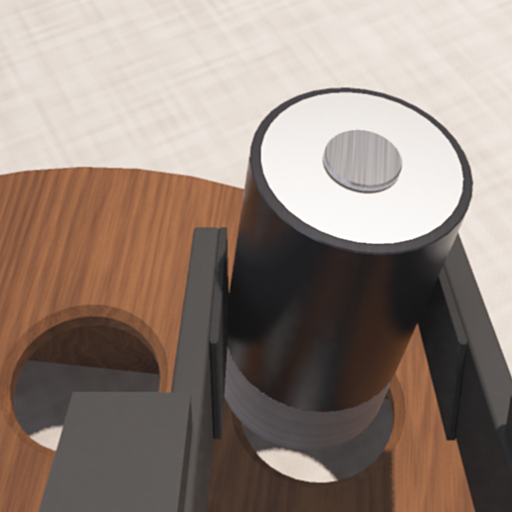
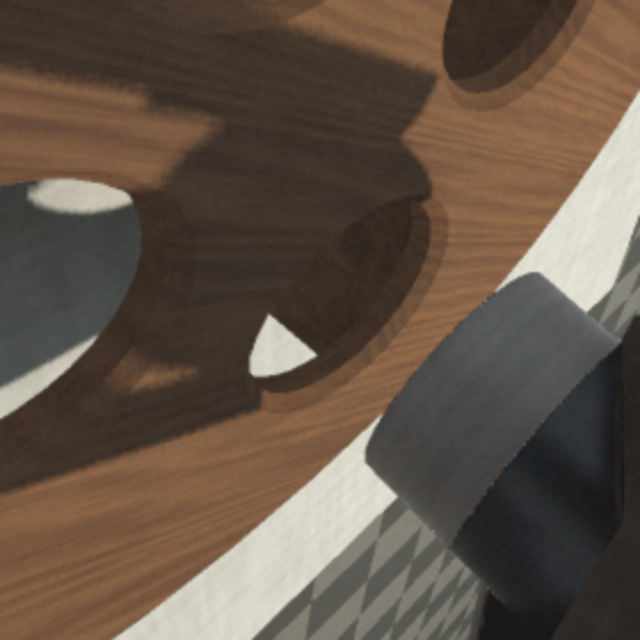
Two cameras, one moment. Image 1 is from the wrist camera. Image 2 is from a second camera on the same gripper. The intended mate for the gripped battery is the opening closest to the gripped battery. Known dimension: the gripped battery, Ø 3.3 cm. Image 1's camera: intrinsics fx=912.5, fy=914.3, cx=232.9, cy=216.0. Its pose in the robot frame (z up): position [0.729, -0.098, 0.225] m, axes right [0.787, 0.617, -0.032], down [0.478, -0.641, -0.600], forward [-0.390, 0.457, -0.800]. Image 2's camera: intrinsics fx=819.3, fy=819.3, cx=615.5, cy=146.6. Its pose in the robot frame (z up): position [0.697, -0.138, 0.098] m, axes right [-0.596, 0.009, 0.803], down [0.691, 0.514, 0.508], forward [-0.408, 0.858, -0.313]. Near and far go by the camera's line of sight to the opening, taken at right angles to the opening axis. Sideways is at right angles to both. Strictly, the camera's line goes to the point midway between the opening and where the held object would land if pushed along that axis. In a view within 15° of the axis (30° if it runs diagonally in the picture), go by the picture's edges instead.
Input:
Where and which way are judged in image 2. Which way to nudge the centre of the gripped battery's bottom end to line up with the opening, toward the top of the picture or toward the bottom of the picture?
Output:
Down
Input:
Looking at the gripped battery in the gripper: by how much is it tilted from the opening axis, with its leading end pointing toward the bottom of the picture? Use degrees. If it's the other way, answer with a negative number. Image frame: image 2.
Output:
-4
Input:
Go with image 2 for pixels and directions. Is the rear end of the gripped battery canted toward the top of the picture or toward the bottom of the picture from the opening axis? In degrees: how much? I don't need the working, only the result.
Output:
Down, 4 degrees
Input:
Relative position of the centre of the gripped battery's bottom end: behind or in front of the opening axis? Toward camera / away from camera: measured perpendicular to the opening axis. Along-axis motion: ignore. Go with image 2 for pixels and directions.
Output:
In front
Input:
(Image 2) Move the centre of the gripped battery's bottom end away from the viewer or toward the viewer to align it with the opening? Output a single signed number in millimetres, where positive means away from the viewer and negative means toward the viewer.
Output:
4.5
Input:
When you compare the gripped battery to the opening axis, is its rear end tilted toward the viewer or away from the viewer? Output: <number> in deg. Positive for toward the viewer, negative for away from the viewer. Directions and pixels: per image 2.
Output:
-6
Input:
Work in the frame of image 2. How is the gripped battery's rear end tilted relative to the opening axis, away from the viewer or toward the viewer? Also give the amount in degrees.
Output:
Away, 6 degrees
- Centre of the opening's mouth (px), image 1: (317, 402)
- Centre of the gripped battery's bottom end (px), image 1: (301, 373)
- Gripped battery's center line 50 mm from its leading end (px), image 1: (348, 210)
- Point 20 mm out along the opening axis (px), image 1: (321, 358)
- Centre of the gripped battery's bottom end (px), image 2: (458, 364)
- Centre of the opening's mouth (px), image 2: (358, 303)
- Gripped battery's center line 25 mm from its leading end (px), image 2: (597, 495)
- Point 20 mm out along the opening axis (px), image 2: (460, 385)
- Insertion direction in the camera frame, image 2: [-0.80, -0.51, 0.31]
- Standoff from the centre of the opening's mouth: 19.4 mm
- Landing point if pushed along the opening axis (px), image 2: (357, 284)
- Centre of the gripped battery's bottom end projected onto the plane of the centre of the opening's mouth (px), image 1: (299, 415)
